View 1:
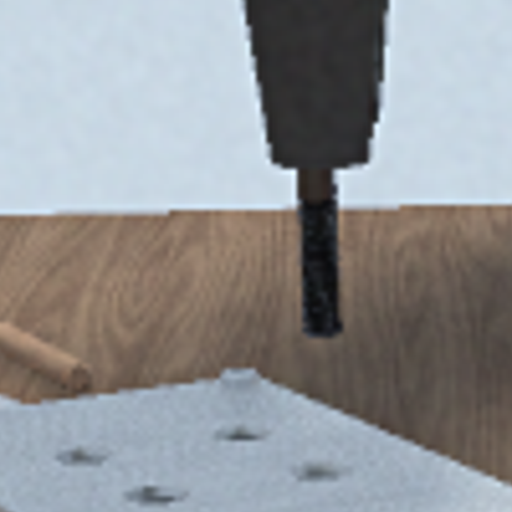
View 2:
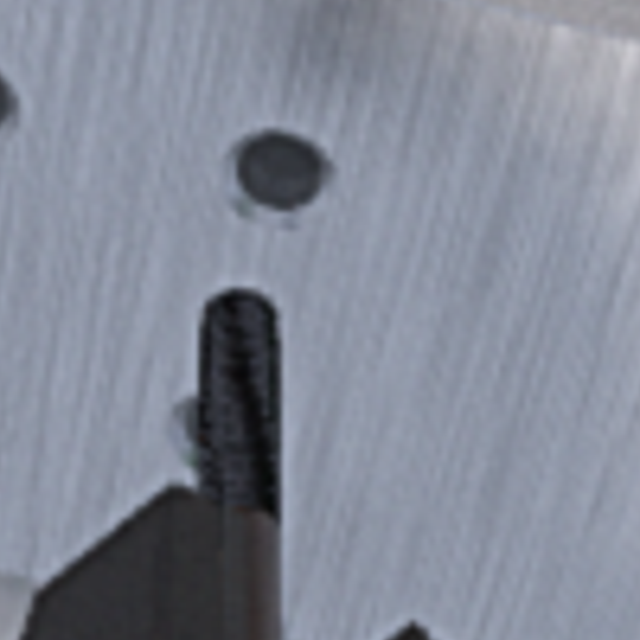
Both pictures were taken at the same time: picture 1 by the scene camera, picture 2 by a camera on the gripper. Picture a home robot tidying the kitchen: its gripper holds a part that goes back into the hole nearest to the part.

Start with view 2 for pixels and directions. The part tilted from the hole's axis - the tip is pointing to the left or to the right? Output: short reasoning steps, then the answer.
Tip at (239, 315)
10 mm back along its center line: (239, 411)
If it were straight, that would be at (219, 396)
The difference has a component of 23.3 px to the right
At about 14.24 px/mm, that's 23.3 / 14.24 = 1.6 mm
Its rear end leans asin(1.6 / 10) = 9° that way, so its tip points to the left
Answer: Left
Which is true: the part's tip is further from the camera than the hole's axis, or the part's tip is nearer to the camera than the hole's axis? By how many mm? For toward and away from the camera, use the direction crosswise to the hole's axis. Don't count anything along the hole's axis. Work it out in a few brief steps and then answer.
View 2: tip at (239, 315), hole at (278, 180)
View 1: tip at (322, 331), hole at (321, 471)
Let g be the gap along the axis, d the offset away from view 2's camera, and s the offset to the right in view 2
s ≈ -0.2 mm
In view 2 it looks 10.4 mm out along the axis: 0.53 g + 0.85 d = 10.4
In view 1 it looks 20.7 mm out along the axis: 0.97 g - 0.11 d - 0.23 s = 20.7
Solving: g = 21.2 mm, d = -1.0 mm
Answer: Nearer, 1.0 mm
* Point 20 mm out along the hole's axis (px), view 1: (318, 340)
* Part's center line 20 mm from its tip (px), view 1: (317, 205)
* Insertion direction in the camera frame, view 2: [0.14, -0.44, 0.89]
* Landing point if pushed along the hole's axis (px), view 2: (277, 170)
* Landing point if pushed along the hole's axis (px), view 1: (325, 470)
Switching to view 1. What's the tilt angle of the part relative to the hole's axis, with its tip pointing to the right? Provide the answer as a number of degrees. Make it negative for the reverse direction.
+1
